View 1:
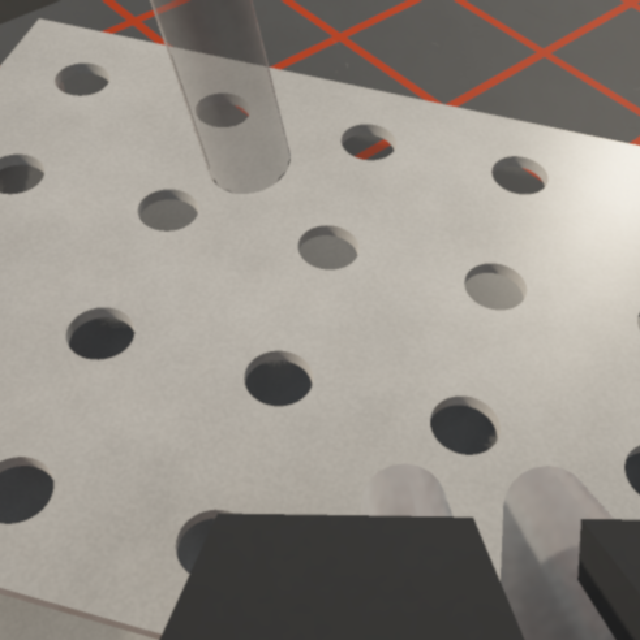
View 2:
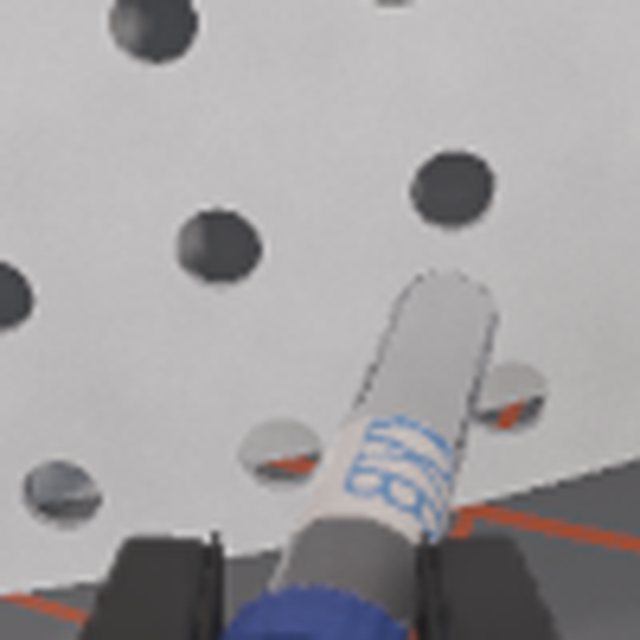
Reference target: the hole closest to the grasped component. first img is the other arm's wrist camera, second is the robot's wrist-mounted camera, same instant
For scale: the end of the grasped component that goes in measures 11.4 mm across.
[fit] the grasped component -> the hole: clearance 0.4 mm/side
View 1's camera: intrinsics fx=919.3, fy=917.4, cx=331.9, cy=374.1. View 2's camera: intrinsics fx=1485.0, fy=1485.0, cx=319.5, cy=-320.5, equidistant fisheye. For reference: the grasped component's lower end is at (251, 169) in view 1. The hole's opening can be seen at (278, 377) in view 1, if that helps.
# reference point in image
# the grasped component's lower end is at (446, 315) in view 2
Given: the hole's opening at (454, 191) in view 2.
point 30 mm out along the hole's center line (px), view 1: (280, 259)
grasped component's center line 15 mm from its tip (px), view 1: (223, 73)
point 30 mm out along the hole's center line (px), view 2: (476, 265)
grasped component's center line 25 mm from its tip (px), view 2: (407, 426)
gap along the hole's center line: 45.1 mm
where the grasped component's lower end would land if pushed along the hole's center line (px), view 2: (419, 193)
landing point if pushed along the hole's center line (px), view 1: (255, 367)
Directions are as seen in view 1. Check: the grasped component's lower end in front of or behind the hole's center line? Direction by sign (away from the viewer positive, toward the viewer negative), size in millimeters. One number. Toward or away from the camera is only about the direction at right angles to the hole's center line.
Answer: 2.4
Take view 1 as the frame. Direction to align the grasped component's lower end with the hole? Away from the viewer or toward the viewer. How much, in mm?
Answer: 2.4 mm toward
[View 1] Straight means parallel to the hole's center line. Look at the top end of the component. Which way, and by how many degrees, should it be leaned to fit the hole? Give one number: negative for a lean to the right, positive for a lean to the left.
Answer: -13°
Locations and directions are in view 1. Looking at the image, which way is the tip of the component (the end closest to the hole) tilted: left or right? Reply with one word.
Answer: right
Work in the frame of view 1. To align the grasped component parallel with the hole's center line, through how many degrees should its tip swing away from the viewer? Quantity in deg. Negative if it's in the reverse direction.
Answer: 4
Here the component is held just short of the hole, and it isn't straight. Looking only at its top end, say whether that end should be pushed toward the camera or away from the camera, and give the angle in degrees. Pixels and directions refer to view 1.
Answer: Toward the camera, 4°
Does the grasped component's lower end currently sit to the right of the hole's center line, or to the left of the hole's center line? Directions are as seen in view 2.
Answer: left
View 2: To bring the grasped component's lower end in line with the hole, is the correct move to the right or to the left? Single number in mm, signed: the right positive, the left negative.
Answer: 4.6
